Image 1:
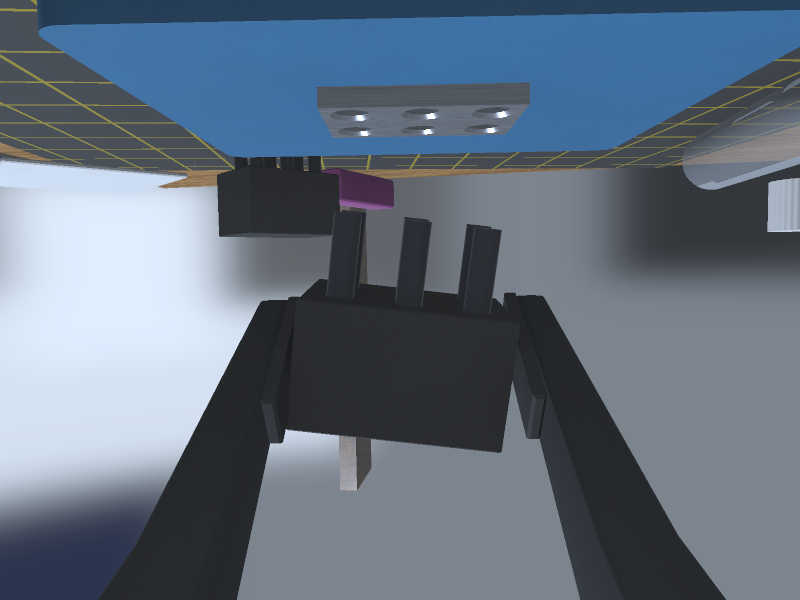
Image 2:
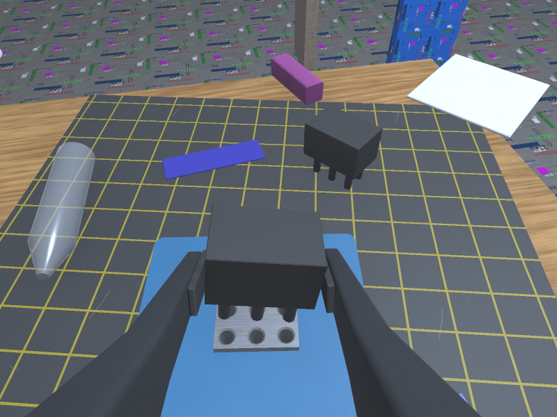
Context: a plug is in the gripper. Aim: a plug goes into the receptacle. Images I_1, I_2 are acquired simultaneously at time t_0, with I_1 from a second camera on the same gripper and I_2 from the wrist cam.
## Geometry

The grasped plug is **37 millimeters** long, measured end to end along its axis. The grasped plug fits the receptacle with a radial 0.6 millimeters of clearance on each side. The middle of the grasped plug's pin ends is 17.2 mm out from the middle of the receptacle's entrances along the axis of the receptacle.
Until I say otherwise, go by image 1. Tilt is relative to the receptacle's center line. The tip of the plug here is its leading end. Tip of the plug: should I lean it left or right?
Left.

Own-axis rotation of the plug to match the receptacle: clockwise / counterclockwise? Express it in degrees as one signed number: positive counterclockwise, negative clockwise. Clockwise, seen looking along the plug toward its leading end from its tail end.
0

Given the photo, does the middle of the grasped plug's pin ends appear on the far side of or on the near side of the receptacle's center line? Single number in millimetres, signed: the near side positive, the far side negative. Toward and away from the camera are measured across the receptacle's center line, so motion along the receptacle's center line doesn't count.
0.4

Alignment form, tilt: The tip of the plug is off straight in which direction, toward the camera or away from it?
The tip is off straight by 6° toward the camera.

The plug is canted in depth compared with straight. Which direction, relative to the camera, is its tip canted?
Toward the camera
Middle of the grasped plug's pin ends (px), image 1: (417, 219)
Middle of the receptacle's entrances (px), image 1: (421, 122)
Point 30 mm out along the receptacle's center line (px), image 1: (423, 289)
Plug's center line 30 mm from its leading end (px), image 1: (399, 378)
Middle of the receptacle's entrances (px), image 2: (256, 322)
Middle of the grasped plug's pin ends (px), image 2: (256, 301)
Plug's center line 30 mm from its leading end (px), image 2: (264, 248)
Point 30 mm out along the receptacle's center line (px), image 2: (252, 283)
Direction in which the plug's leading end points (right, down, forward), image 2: [-0.12, 0.74, 0.66]
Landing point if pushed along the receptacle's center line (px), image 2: (258, 322)
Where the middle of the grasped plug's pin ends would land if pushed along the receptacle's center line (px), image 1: (415, 122)

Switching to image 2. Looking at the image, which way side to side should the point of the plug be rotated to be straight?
Right

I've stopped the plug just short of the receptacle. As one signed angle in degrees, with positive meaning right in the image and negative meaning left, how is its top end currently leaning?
8°
